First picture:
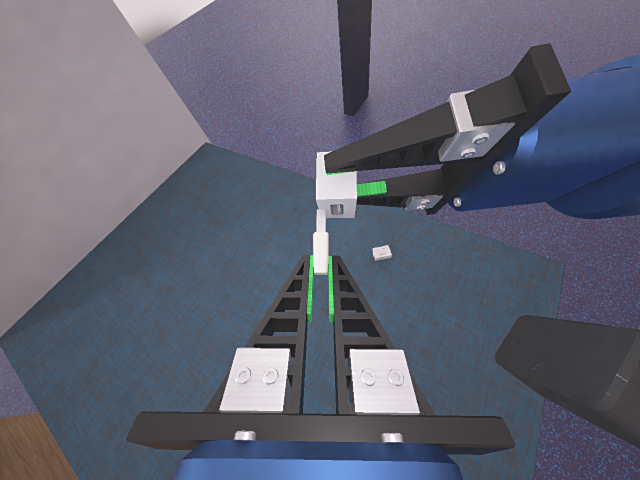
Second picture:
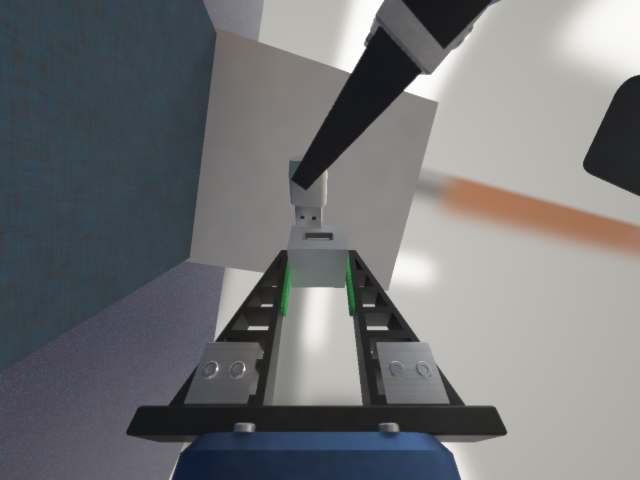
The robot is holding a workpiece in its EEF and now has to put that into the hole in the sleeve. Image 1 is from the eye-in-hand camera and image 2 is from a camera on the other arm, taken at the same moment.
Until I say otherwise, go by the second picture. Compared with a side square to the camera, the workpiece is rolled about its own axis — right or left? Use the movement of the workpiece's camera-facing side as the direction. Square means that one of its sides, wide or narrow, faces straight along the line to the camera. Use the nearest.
Left
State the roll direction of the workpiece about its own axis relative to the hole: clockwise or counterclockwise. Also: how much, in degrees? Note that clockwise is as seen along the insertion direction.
Clockwise, 6°
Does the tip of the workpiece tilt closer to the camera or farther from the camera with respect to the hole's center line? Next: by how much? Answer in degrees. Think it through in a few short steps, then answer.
If it were straight, the workpiece would be seen about 57° from end-on
It's seen about 56° from end-on
Its back end leans 57 - 56 = 1° closer to the camera, so its tip points farther from the camera
Answer: Farther, 1°
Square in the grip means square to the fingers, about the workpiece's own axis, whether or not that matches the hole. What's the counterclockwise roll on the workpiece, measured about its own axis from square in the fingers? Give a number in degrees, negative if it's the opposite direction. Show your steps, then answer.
Across its tip, its midline runs from [296, 224] to [321, 226]
Square in the fingers, that would run from [296, 224] to [321, 226]
So it's rolled about 0°
Answer: 0
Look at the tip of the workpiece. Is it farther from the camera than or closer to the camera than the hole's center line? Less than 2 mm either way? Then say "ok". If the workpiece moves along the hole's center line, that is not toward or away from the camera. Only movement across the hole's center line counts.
Farther
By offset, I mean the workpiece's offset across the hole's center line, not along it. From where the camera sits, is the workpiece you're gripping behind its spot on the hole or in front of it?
Behind
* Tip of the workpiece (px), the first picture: [321, 213]
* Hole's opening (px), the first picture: [337, 209]
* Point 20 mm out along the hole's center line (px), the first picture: [337, 248]
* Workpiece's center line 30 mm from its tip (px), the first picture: [320, 271]
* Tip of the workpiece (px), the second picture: [309, 225]
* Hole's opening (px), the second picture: [318, 236]
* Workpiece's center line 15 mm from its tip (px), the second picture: [308, 196]
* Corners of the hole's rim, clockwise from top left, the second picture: [304, 232], [331, 233], [332, 239], [304, 239]
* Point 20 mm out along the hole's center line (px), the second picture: [318, 195]
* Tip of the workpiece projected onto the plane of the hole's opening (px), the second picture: [309, 225]
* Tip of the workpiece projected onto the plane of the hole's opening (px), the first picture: [321, 213]
